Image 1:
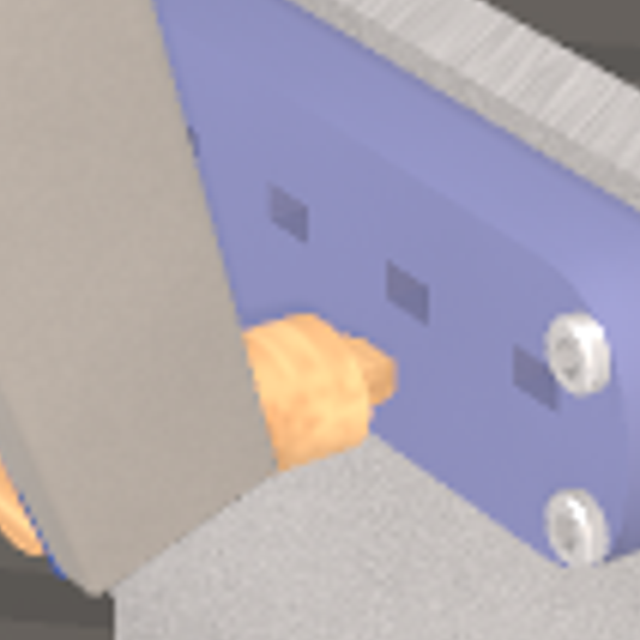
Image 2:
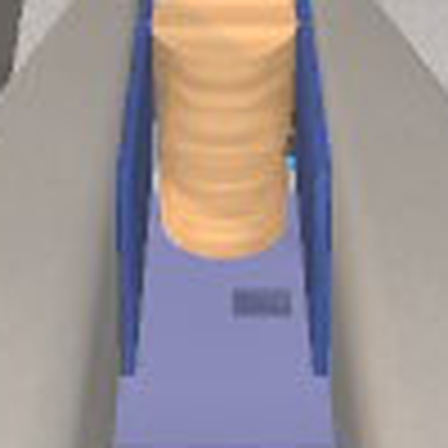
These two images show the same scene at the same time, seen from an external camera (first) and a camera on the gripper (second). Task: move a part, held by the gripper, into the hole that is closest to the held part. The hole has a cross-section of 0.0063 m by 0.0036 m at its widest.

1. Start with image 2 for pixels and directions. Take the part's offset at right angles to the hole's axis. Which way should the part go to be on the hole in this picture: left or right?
right
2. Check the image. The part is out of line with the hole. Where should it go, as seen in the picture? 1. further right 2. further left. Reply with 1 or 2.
1
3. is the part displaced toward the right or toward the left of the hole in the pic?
toward the left
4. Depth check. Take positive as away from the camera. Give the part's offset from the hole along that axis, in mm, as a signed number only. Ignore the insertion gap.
+2.9
